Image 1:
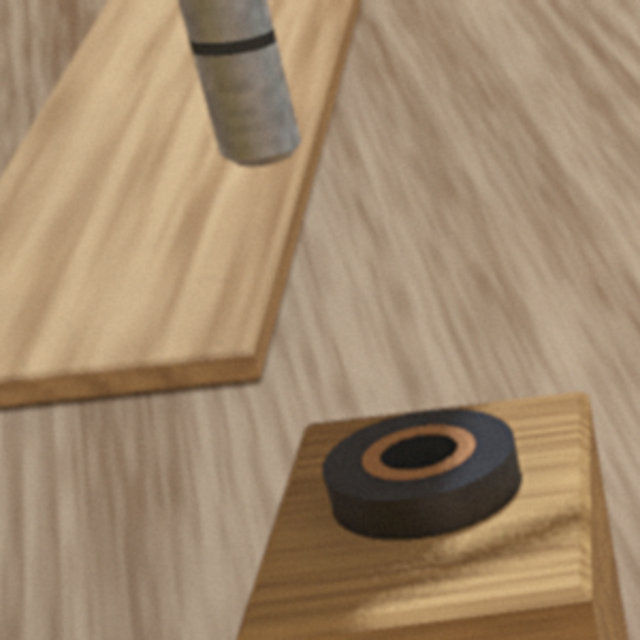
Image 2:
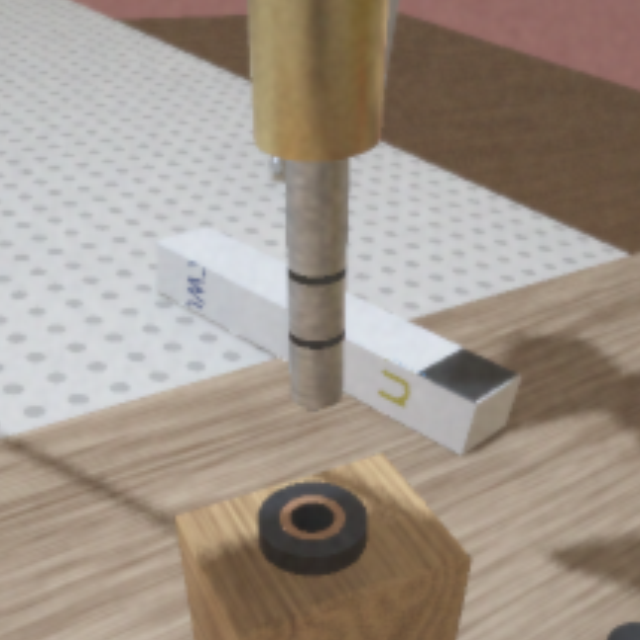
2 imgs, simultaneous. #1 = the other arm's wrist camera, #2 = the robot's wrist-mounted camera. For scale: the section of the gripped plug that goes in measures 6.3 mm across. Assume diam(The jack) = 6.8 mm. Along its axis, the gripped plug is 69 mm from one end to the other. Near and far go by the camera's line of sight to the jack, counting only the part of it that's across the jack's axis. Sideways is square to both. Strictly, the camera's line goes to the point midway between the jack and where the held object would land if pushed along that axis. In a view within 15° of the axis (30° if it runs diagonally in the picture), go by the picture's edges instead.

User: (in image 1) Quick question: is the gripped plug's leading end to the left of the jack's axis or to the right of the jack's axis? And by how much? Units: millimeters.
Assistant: left, 7 mm
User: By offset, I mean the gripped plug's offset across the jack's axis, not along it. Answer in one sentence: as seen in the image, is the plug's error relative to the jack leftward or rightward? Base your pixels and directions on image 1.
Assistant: Its error is leftward.
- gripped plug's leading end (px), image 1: [263, 158]
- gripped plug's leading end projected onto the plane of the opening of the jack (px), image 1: [338, 447]
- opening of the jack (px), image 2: [312, 517]
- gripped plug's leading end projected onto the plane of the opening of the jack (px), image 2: [315, 554]
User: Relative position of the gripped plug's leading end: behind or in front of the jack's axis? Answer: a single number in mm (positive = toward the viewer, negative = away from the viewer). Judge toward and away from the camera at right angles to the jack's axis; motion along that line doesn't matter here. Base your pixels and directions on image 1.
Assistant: -4
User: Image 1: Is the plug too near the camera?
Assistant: No
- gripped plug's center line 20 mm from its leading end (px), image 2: [316, 239]
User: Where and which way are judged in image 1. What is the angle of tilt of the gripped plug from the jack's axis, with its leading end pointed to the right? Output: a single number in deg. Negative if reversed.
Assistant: 0.0
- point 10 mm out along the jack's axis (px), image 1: [395, 349]
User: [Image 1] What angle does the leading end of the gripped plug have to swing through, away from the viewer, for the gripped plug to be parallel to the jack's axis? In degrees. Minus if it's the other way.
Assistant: 0.0
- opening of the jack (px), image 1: [419, 452]
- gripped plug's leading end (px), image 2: [316, 400]
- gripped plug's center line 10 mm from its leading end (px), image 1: [231, 32]
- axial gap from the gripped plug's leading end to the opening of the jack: 27 mm
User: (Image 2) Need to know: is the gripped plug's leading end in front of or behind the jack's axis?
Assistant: in front
